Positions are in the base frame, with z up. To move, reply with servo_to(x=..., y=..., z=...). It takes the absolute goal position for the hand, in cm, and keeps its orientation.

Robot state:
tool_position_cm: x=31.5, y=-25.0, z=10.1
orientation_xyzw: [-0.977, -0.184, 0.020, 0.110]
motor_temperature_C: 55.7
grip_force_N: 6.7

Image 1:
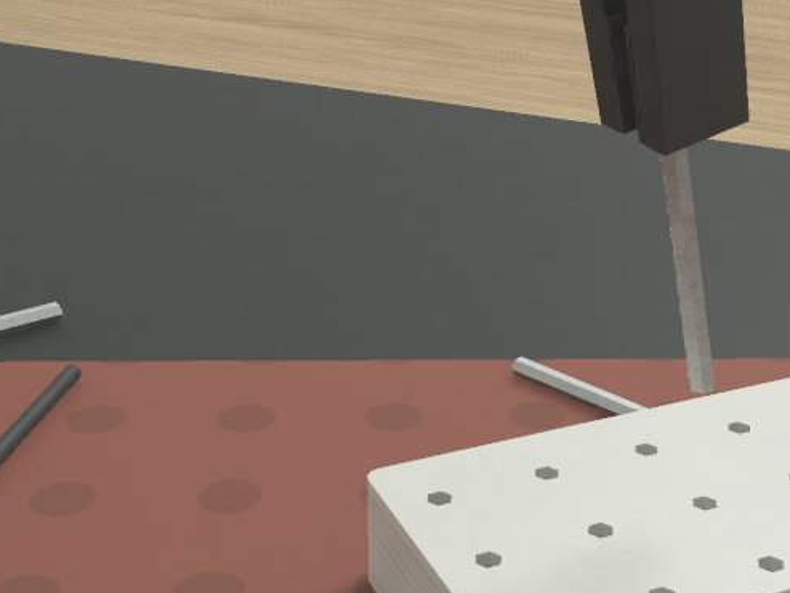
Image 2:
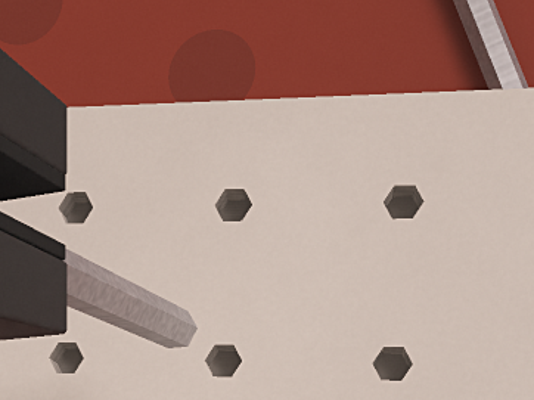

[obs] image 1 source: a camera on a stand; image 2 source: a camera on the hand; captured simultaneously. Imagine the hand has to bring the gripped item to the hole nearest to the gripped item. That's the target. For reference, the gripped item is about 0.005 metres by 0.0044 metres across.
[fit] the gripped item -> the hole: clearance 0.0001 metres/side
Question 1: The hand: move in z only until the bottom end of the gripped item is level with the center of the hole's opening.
servo_to(x=31.5, y=-25.0, z=7.5)
